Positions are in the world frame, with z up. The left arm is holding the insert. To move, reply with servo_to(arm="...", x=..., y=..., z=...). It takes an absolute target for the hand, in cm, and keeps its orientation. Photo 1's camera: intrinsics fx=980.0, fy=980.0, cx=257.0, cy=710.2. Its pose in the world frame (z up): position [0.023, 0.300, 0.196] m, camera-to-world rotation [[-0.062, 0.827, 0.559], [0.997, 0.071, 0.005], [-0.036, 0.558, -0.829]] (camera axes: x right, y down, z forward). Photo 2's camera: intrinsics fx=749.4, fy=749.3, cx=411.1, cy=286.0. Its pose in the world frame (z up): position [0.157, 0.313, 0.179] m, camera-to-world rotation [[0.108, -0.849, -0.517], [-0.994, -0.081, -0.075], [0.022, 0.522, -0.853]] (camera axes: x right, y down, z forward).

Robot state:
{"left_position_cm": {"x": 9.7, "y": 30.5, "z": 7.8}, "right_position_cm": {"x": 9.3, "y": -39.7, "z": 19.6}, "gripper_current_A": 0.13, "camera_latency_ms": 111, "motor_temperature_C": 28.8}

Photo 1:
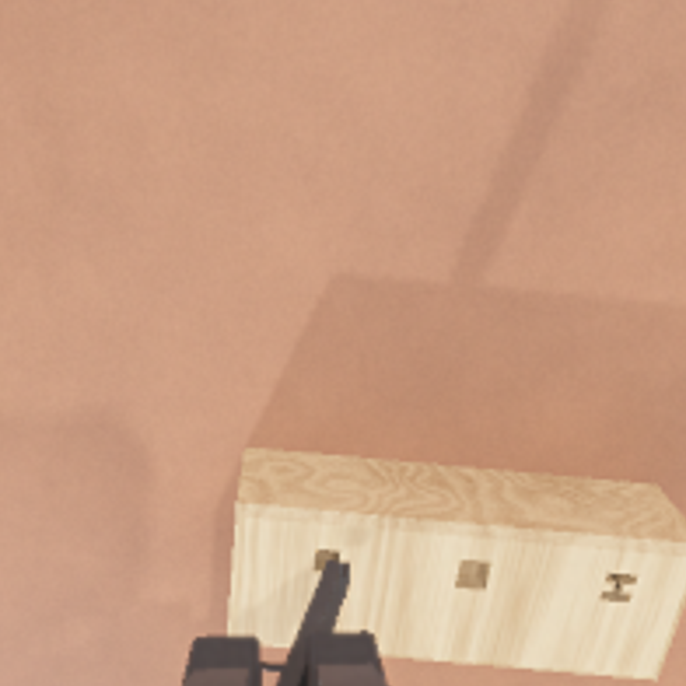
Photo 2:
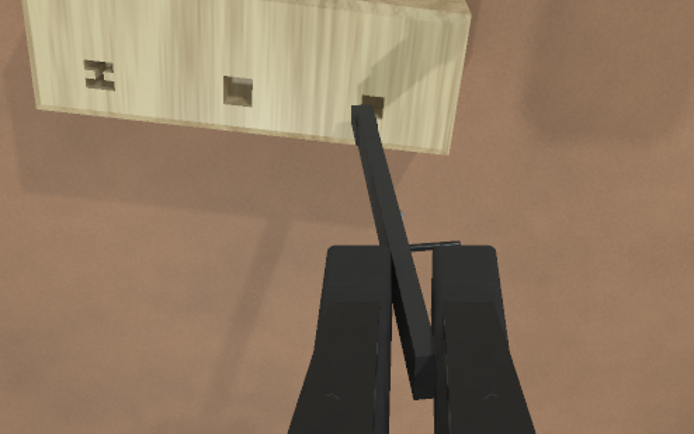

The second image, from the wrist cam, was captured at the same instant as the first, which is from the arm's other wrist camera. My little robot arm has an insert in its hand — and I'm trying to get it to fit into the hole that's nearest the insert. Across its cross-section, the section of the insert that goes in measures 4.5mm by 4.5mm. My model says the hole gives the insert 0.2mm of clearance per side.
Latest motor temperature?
28.8 C

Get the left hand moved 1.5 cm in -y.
servo_to(arm="left", x=9.7, y=29.0, z=7.8)
